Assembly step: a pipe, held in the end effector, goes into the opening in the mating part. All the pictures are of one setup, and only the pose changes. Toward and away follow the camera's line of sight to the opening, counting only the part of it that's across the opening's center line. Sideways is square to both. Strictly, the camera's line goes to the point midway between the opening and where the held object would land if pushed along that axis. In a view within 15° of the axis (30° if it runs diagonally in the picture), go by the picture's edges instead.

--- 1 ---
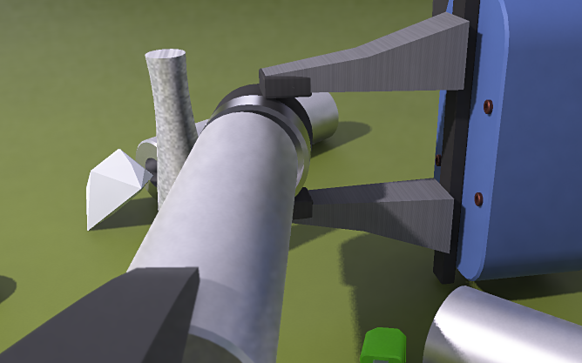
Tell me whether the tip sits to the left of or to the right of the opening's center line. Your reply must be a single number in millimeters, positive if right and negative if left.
-2
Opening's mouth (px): (252, 160)
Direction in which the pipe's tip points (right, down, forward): [-0.03, -0.47, 0.88]

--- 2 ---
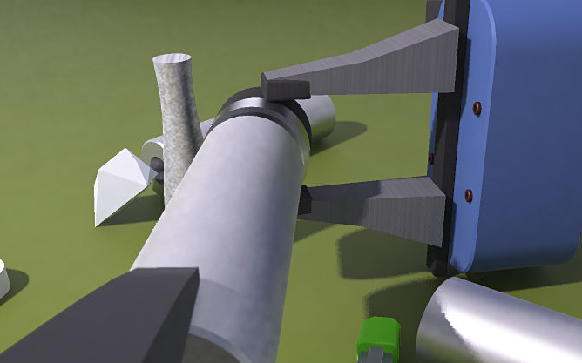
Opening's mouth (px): (255, 159)
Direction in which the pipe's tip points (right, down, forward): [-0.02, -0.46, 0.89]
